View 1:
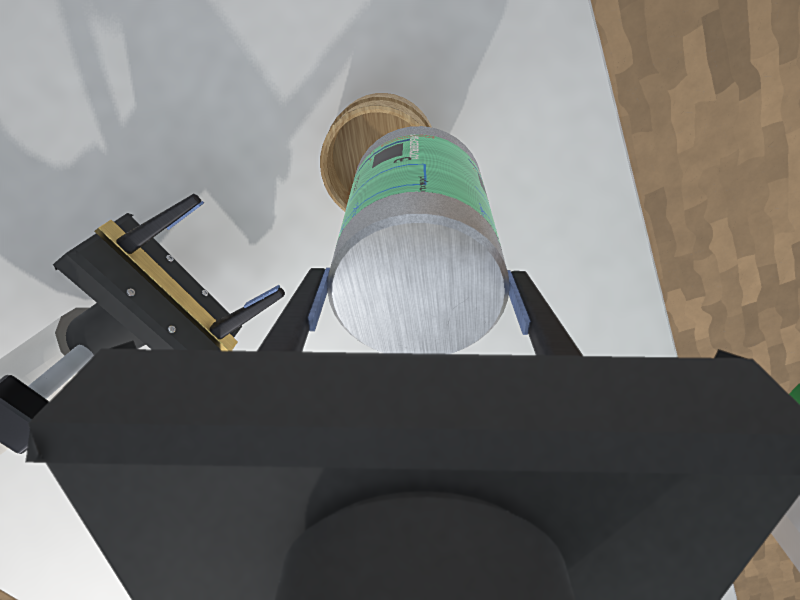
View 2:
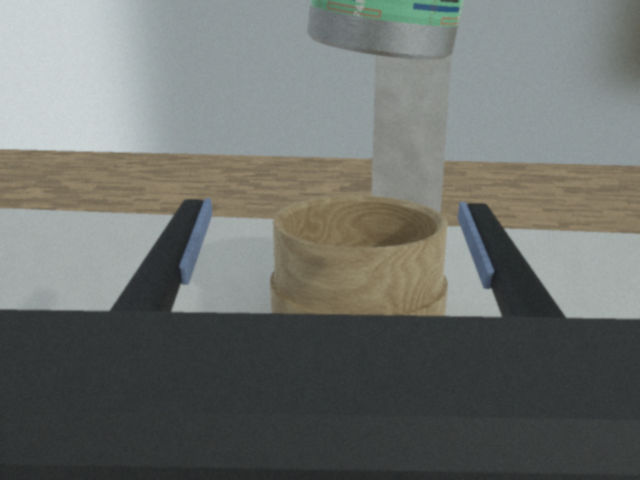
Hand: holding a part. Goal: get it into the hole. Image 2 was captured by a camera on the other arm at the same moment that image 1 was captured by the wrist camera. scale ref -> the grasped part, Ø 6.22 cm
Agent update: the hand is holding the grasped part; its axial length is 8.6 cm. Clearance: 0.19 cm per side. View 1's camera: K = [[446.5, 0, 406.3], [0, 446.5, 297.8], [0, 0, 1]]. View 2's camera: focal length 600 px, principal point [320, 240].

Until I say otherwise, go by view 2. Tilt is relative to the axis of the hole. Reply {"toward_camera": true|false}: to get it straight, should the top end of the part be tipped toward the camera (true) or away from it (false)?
{"toward_camera": false}
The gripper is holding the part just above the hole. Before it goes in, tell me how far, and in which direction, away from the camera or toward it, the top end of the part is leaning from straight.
5 degrees, toward the camera
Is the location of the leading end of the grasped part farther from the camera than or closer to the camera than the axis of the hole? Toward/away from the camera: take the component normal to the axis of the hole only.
farther
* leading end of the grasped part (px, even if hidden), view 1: [417, 189]
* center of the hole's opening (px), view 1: [378, 168]
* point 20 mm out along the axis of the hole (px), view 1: [376, 176]
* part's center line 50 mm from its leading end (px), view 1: [417, 242]
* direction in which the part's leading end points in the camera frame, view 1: [0.02, -0.62, 0.78]
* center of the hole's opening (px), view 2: [359, 218]
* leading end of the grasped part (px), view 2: [378, 46]
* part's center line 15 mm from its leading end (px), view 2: [384, 8]
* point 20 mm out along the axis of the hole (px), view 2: [360, 172]
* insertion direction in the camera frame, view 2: [0.00, 0.94, 0.34]
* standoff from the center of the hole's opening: 6.94 cm
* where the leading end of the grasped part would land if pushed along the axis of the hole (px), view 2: [374, 202]
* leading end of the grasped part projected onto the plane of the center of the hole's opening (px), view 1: [416, 158]
